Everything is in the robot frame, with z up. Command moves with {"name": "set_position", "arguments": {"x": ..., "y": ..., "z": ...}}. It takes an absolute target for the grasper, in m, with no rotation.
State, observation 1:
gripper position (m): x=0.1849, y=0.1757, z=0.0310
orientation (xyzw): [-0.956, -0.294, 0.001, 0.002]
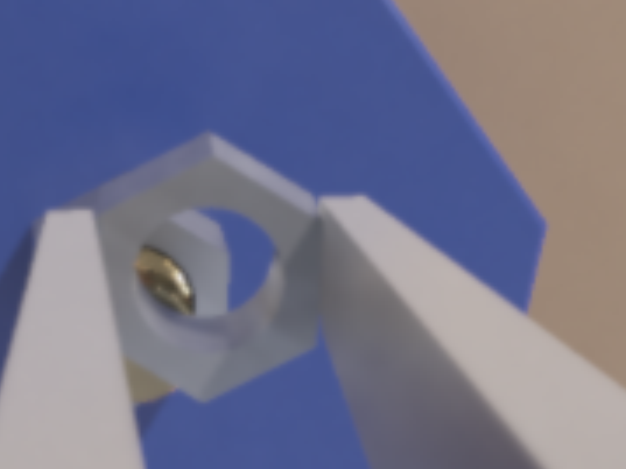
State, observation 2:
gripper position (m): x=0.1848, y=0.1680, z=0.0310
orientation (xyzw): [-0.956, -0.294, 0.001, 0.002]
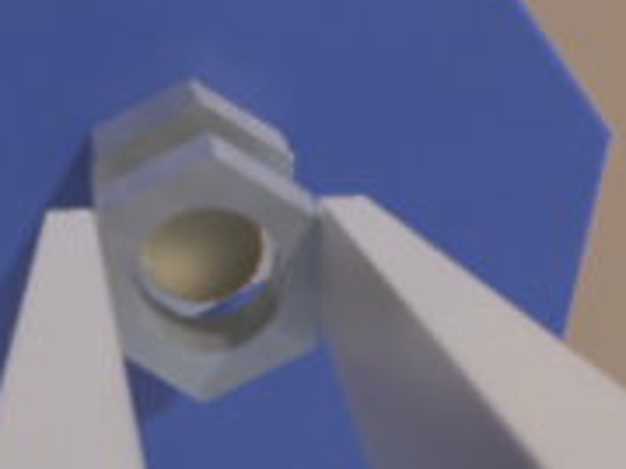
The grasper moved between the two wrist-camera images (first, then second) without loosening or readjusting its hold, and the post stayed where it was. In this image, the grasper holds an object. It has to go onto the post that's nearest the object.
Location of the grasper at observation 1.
x=0.1849, y=0.1757, z=0.0310

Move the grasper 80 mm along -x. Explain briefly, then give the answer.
Now at x=0.1848, y=0.1680, z=0.0310
Move by x=-0.0800, y=0.0000, z=0.0000
x: 0.1848 - 0.0800 = 0.1048
y: 0.1680 + 0.0000 = 0.1680
z: 0.0310 + 0.0000 = 0.0310
Final answer: {"name": "set_position", "arguments": {"x": 0.1048, "y": 0.1680, "z": 0.0310}}
